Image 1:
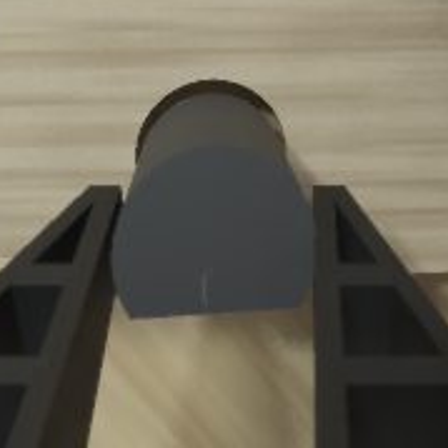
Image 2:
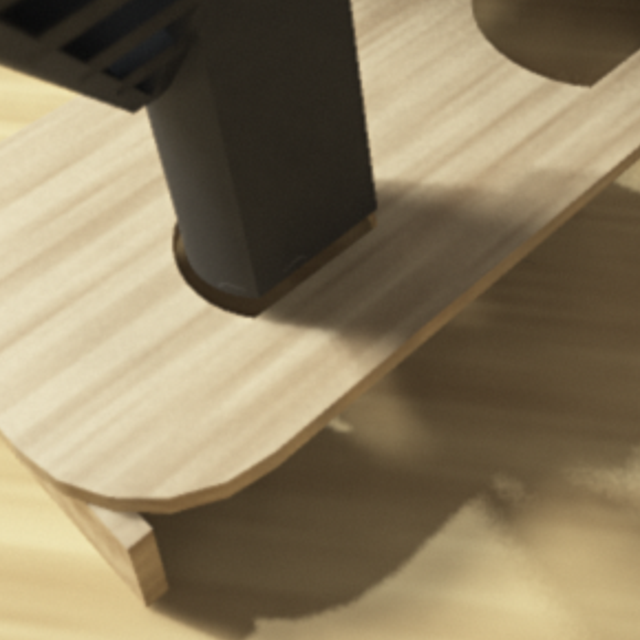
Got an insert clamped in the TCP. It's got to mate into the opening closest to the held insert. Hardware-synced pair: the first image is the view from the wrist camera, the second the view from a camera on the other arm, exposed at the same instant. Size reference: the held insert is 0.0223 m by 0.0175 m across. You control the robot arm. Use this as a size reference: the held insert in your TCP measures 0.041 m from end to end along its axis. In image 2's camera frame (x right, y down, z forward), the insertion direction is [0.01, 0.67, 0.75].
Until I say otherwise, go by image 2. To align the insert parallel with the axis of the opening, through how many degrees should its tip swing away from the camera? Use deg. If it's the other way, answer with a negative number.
9
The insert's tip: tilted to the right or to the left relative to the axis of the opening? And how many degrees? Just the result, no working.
right, 6 deg
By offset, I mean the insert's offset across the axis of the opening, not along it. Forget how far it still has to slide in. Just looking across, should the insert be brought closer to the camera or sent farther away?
farther away
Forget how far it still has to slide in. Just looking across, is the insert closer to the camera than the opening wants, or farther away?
closer
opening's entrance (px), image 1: [211, 153]
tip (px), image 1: [211, 166]
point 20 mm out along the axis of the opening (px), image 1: [210, 212]
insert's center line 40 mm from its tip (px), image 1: [215, 249]
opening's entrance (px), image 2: [275, 235]
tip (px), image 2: [282, 228]
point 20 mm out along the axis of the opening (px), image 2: [266, 109]
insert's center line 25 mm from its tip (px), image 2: [244, 40]
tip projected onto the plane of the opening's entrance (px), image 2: [282, 240]
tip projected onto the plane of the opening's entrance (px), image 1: [211, 161]
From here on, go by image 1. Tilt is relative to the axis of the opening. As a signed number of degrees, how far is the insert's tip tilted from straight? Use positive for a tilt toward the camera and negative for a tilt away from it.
-11°
